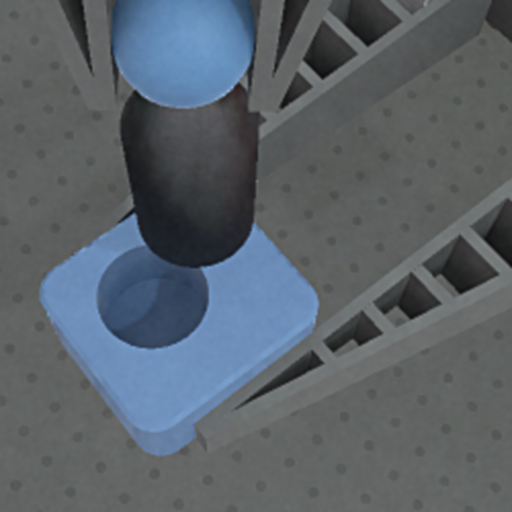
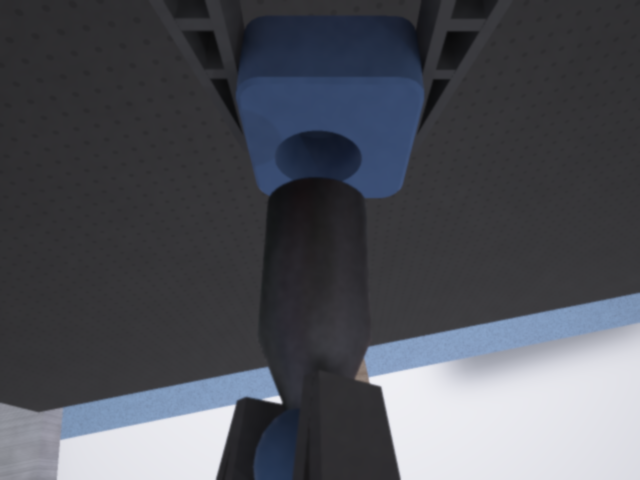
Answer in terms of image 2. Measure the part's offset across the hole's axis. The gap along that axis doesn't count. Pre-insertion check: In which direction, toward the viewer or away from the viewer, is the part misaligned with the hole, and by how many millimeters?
Toward the viewer, 8.9 mm
